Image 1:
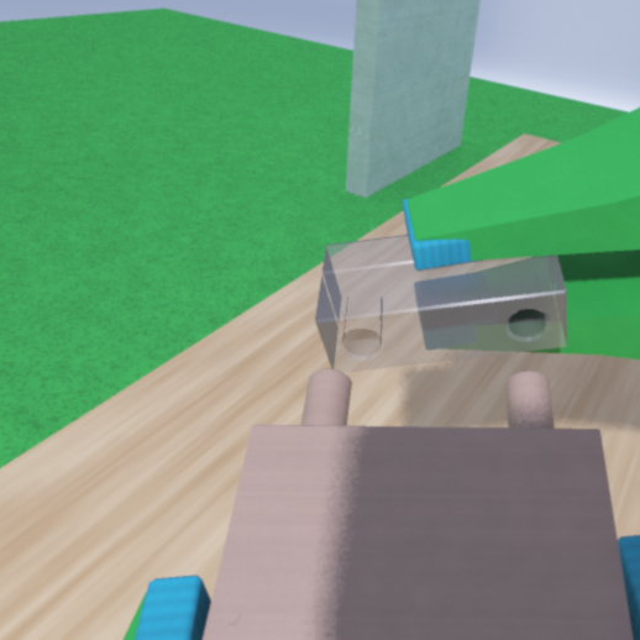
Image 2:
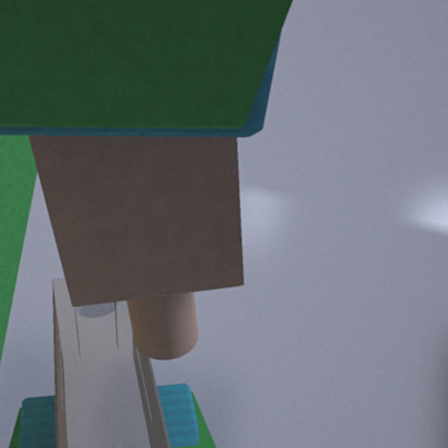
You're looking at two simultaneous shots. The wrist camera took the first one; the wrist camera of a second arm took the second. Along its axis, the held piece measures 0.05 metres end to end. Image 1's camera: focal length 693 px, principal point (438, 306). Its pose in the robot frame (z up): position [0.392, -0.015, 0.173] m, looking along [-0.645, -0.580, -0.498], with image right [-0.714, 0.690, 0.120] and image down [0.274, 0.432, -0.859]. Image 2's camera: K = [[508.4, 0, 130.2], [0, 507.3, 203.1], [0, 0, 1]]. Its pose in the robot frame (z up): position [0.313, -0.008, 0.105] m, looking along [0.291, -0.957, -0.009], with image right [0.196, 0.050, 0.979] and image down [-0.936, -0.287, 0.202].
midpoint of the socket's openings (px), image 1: (444, 335)
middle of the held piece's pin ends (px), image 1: (428, 380)
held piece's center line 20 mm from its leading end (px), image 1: (424, 499)
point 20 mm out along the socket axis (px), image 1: (449, 421)
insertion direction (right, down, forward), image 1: [-0.03, -0.66, 0.75]
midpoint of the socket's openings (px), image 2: (103, 371)
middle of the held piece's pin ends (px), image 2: (157, 256)
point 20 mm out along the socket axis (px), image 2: (95, 262)
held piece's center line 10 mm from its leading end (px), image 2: (147, 189)
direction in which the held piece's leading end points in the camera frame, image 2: [0.14, 0.87, 0.47]
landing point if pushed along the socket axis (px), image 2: (157, 353)
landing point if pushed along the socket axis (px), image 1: (426, 303)

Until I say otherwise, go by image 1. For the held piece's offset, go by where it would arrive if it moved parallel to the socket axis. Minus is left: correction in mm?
2.9 mm

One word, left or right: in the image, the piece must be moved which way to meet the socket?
right

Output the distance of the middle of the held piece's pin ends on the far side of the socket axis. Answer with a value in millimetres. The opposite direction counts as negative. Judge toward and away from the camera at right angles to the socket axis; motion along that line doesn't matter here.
-8.0

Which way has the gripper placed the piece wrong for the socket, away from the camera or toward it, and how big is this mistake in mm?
Toward the camera, 8.0 mm.

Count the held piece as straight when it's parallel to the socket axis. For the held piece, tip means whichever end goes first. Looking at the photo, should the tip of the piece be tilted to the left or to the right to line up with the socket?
To the left.

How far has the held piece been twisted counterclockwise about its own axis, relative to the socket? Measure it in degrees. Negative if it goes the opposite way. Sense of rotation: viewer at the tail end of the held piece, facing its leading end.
-7

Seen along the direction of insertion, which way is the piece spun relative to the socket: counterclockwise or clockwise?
It's spun clockwise.

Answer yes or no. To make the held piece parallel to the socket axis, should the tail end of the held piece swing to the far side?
no

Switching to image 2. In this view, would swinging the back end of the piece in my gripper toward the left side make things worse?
Yes

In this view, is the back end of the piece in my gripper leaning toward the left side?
Yes
